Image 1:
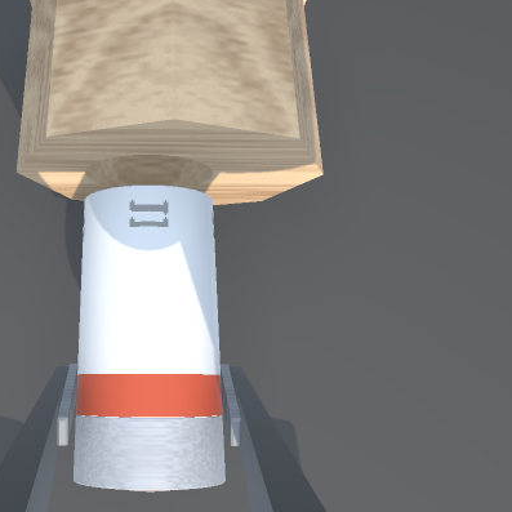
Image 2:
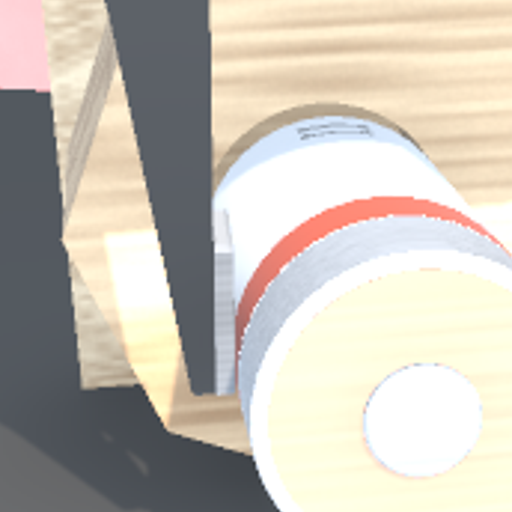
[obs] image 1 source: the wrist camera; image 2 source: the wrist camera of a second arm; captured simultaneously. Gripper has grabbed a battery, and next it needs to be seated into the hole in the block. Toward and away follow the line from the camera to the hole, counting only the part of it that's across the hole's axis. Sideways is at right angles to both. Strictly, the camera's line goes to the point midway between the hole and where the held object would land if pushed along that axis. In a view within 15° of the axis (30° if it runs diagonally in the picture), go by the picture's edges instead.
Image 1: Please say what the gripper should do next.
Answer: It's lined up and straight, so slide it straight in.
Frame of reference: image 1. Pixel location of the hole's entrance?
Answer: [148, 174]
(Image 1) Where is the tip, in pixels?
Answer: [148, 200]
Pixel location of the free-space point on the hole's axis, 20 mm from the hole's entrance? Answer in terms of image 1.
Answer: [148, 252]
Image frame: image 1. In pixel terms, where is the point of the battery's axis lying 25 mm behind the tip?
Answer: [148, 304]
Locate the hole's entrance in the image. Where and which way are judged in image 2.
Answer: [324, 227]
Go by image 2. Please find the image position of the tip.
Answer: [330, 242]
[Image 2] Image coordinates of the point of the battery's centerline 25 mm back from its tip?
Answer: [361, 301]
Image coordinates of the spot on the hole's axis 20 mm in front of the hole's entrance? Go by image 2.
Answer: [345, 271]
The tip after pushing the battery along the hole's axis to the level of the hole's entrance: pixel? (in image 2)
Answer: [323, 227]
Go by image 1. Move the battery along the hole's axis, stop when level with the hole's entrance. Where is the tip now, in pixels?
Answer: [148, 174]
